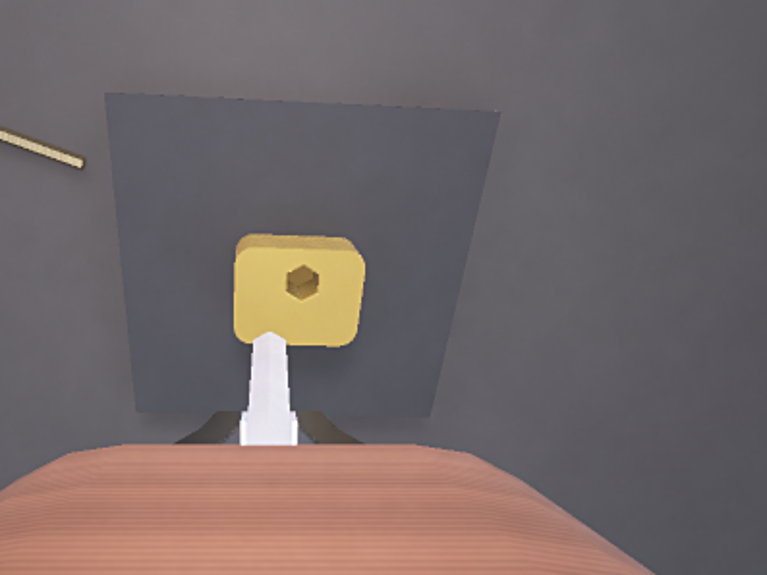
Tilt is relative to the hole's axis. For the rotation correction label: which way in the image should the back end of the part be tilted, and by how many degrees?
Right, 2.0°

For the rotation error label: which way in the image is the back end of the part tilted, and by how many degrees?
Left, 2.0°

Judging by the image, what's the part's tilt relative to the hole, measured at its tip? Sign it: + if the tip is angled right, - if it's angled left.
2.0°

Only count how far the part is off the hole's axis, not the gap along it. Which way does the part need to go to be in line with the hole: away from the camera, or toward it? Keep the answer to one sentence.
It needs to go toward the camera.

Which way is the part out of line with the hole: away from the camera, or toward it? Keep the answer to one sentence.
It is out of line away from the camera.

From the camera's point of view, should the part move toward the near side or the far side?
Toward the near side.

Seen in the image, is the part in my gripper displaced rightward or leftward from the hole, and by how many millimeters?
Leftward, 18 mm

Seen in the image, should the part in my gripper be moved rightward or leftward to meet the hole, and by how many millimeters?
Rightward, 18 mm

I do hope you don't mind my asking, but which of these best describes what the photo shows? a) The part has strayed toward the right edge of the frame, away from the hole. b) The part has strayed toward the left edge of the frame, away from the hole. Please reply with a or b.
b
